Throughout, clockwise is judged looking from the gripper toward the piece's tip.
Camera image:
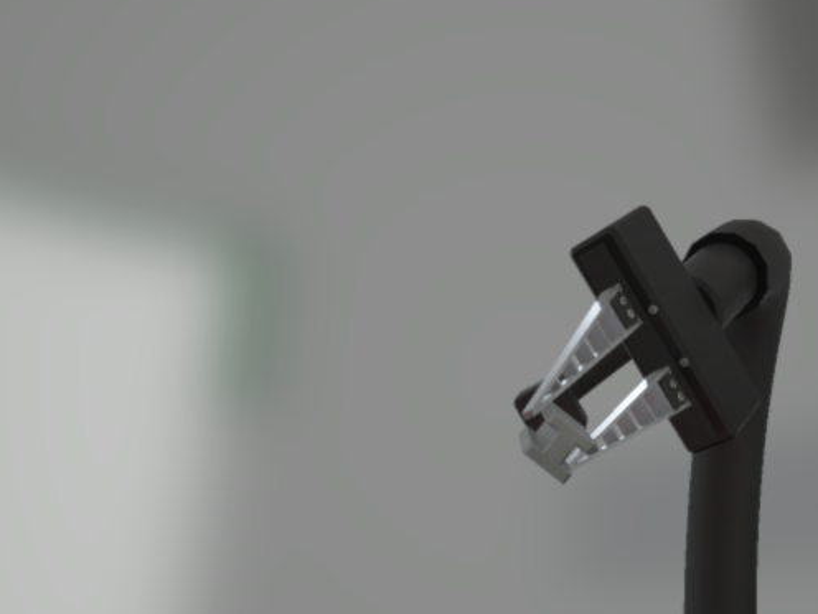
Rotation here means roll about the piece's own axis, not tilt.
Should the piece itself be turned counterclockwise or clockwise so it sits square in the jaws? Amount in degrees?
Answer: 20° counterclockwise
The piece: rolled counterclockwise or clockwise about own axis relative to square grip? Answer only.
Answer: clockwise
